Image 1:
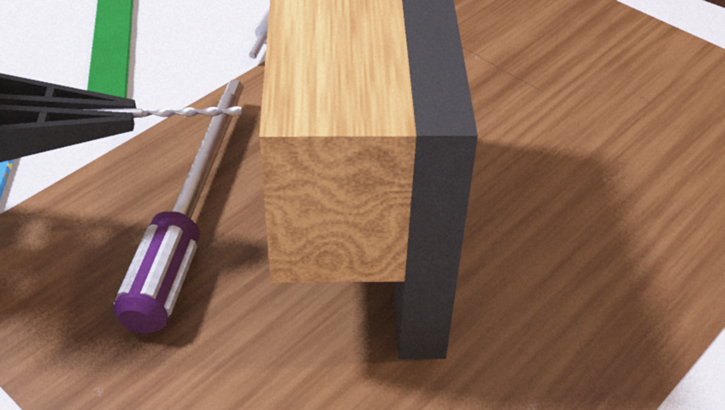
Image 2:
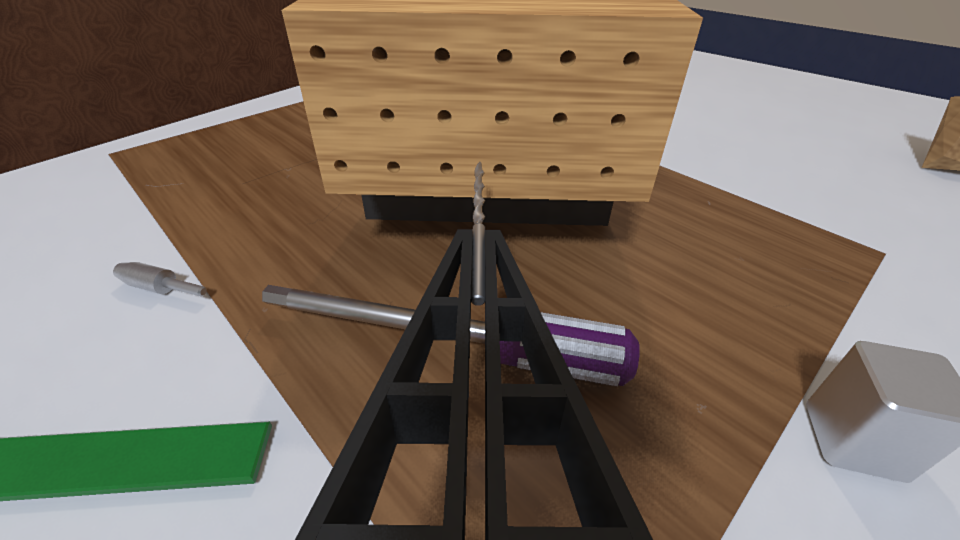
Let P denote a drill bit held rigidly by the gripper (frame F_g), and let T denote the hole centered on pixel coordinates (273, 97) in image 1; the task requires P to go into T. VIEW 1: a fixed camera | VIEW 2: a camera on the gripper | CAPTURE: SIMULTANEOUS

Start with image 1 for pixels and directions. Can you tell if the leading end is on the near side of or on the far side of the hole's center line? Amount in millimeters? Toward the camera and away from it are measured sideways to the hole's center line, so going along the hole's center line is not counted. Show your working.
Image 1: leading end at [241, 111], hole at [273, 97]
Image 2: leading end at [479, 166], hole at [502, 118]
Let g be the gap along the axis, d the offset away from image 1's camera, and s the offset downward in image 1
s ≈ 4.3 mm
In image 1 it looks 10.5 mm out along the axis: 1.0 g - 0.06 d = 10.5
In image 2 it looks -7.1 mm across the axis (right is positive): -0.81 d + 0.58 s = -7.1
Solving: g = 11.2 mm, d = 11.8 mm
=> far side, 11.8 mm
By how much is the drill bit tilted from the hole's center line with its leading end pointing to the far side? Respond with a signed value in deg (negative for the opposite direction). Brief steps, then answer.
Leading end at [241, 111]
30 mm back along its center line: [149, 112]
If it were straight, that would be at [150, 111]
The difference has a component of 0.3 px to the near side
At about 0.59 px/mm, that's 0.3 / 0.59 = 0.5 mm
Its back end leans asin(0.5 / 30) = 1° that way, so its leading end points to the far side
=> 1
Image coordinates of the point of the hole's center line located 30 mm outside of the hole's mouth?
[178, 98]
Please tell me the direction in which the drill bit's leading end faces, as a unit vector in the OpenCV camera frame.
[1.00, -0.02, 0.05]
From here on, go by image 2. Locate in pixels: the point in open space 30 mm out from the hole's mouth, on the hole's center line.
[502, 164]
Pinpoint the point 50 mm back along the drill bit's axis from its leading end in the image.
[478, 274]
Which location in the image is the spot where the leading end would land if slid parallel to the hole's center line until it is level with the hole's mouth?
[480, 149]
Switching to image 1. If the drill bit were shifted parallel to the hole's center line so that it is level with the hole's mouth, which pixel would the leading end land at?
[275, 111]
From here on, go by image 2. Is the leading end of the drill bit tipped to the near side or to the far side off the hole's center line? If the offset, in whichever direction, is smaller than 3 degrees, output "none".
none
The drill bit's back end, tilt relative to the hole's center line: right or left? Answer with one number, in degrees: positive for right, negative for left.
1
